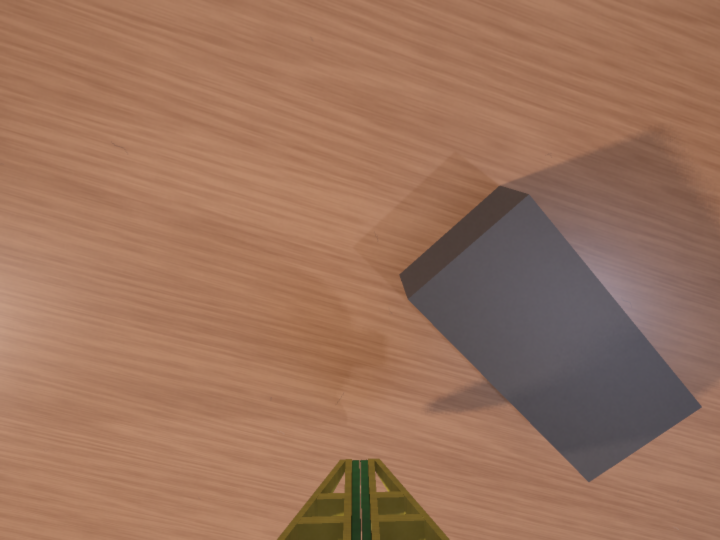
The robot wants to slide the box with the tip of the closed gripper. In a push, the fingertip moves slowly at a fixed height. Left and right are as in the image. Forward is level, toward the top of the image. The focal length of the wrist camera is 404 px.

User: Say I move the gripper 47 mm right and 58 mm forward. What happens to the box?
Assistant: It slides, and turns clockwise by about 35° (seen from above).
